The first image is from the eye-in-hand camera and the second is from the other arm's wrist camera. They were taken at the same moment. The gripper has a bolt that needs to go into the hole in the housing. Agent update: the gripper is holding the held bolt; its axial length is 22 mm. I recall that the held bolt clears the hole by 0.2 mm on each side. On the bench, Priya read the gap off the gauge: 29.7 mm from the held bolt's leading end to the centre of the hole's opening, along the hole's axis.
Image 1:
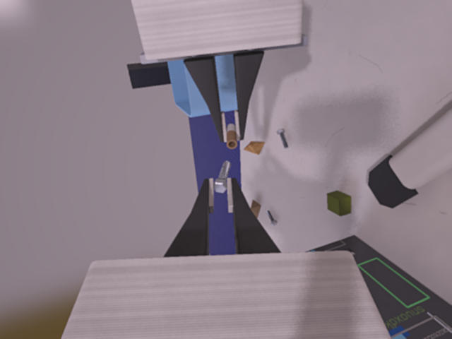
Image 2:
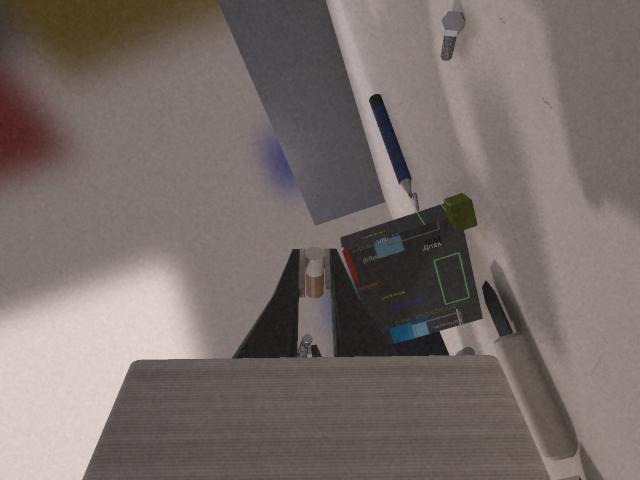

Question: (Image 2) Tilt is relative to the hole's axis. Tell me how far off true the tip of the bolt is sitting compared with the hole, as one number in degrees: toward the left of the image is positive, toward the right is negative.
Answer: -13°
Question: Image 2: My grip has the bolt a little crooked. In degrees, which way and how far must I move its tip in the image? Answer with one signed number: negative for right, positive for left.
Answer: 13°
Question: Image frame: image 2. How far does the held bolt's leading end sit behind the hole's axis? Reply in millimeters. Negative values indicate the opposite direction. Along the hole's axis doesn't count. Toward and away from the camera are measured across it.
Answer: -4.7
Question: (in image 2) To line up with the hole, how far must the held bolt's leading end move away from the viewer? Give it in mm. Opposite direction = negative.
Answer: 4.7
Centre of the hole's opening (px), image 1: (232, 144)
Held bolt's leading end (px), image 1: (227, 164)
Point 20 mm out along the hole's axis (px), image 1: (232, 160)
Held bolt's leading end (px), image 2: (307, 338)
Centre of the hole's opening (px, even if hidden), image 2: (314, 291)
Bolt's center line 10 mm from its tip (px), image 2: (303, 348)
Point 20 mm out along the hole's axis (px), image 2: (314, 318)
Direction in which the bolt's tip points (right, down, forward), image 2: [0.24, -0.69, -0.68]
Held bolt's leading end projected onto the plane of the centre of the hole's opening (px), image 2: (306, 299)
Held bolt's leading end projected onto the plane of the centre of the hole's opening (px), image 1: (226, 139)
